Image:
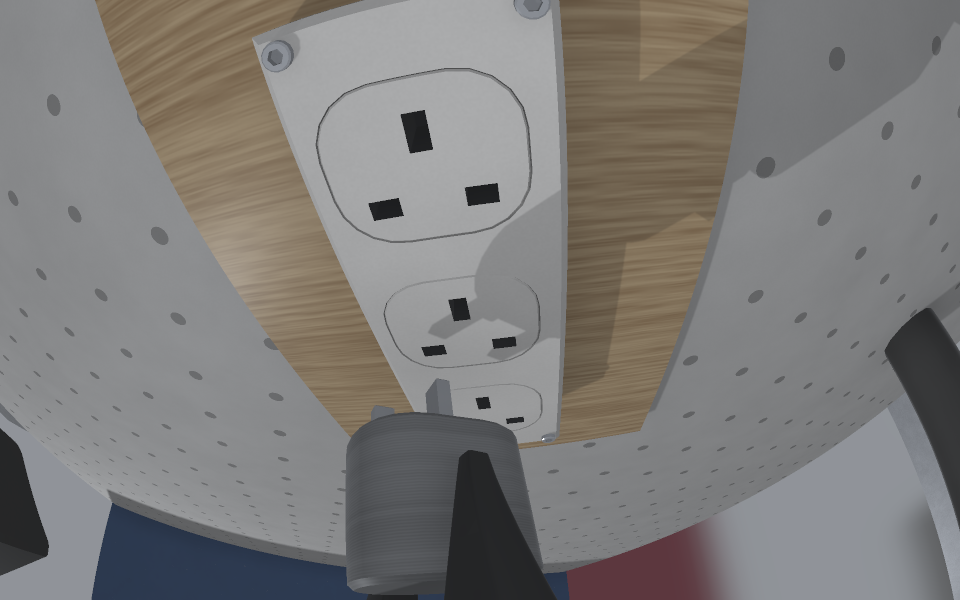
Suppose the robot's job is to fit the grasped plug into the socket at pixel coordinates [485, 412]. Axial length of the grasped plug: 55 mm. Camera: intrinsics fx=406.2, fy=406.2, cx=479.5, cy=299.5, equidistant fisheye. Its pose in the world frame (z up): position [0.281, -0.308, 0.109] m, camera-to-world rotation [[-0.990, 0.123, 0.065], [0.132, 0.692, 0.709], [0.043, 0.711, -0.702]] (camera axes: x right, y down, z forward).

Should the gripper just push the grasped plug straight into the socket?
Not yet. Swing the grasped plug's tail end 6 degrees left, pivoting on its tip. Turn it 35 degrees counterclockwise, as seen from its tail end. Move the grasped plug 19.7 mm right and 36.8 mm away from the camera. Then slide it straight in.
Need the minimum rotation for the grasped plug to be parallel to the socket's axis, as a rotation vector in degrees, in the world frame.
[0, 6, 0]
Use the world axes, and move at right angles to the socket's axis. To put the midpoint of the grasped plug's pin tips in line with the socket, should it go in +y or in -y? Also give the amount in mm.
+y, 39.5 mm
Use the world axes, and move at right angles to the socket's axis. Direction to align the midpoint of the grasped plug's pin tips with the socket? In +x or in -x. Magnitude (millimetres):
-x, 13.5 mm
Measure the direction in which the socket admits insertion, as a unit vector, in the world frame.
[0.00, 0.00, -1.00]
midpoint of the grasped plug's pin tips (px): (427, 399)
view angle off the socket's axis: 61 degrees
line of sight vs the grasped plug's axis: 59 degrees
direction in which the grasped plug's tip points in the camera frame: [-0.14, -0.70, 0.70]
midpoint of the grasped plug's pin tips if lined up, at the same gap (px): (487, 447)
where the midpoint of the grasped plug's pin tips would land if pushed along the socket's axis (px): (429, 357)
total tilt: 6 degrees
